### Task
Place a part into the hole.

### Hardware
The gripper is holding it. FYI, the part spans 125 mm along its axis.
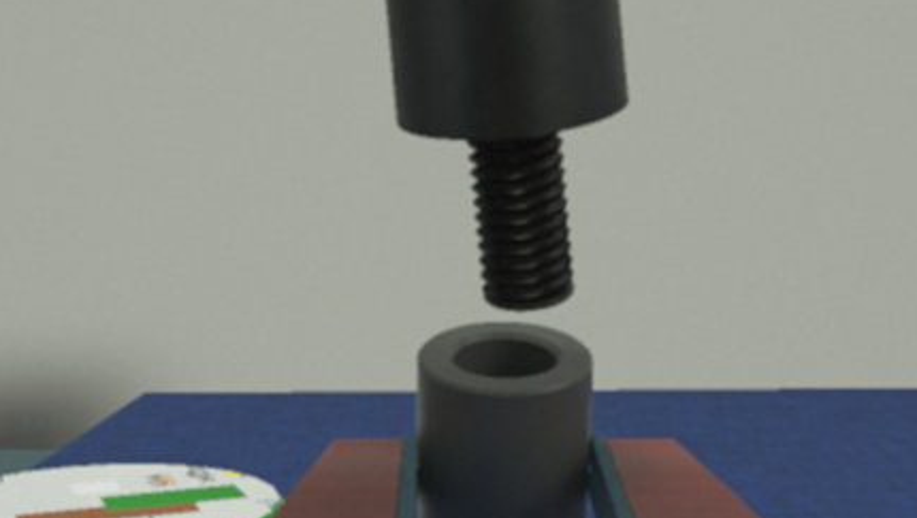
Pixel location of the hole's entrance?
(504, 354)
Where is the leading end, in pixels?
(528, 295)
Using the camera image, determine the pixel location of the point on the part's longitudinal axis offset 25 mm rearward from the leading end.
(507, 62)
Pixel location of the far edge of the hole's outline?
(505, 333)
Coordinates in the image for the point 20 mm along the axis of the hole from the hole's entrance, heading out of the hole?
(508, 179)
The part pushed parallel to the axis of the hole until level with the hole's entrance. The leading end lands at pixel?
(527, 364)
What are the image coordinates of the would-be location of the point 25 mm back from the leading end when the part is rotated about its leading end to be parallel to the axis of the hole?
(534, 61)
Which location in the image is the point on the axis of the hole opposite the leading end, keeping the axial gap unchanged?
(506, 286)
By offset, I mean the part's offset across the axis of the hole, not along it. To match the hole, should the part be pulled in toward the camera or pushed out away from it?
Pushed out
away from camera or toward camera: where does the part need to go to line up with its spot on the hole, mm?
away from camera, 2.6 mm
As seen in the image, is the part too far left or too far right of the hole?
Too far right
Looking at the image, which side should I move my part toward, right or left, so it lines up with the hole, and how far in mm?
Left, 2.5 mm
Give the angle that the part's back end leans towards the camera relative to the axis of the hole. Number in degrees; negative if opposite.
-0.3
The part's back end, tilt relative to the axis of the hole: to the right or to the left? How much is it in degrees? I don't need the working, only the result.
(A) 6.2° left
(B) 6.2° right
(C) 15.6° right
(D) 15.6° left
A
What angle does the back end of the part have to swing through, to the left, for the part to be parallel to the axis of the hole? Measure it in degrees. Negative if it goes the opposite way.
-6.2
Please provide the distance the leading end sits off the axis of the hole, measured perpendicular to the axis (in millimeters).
3.6 mm
